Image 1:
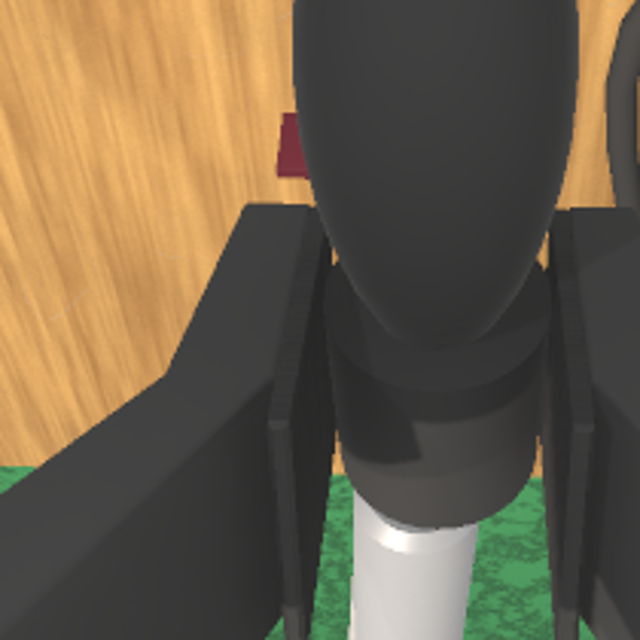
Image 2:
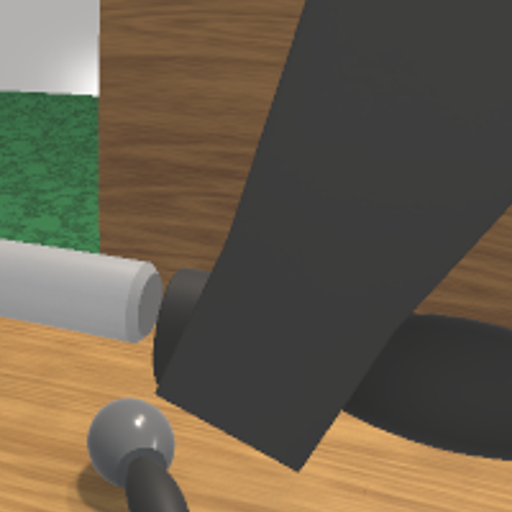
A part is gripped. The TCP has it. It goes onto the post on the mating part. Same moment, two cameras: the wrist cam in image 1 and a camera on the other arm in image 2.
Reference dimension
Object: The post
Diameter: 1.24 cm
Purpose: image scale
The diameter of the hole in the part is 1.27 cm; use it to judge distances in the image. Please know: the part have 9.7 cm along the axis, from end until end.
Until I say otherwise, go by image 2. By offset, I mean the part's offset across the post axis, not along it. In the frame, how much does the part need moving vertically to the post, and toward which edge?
2.9 mm, toward the top edge

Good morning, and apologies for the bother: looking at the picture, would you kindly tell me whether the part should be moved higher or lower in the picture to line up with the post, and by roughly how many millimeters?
Higher, by 2.9 mm

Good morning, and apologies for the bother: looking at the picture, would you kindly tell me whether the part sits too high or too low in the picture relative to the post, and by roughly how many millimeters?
Too low, by 2.9 mm

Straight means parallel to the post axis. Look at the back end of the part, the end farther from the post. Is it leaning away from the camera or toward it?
Away
